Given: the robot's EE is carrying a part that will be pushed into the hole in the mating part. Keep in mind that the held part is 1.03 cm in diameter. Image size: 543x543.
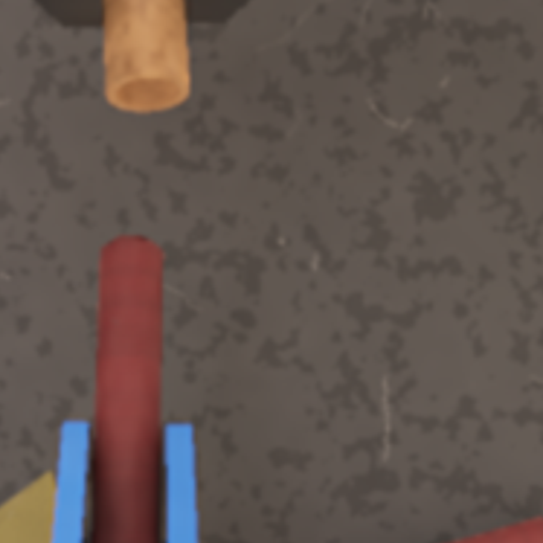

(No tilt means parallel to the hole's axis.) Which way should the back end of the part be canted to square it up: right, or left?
It should be canted right.
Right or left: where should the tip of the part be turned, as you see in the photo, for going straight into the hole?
left
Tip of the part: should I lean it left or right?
Left.
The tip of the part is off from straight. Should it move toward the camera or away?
toward
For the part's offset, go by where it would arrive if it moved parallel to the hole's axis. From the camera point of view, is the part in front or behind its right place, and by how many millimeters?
In front, 2.6 mm
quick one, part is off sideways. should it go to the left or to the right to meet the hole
to the right
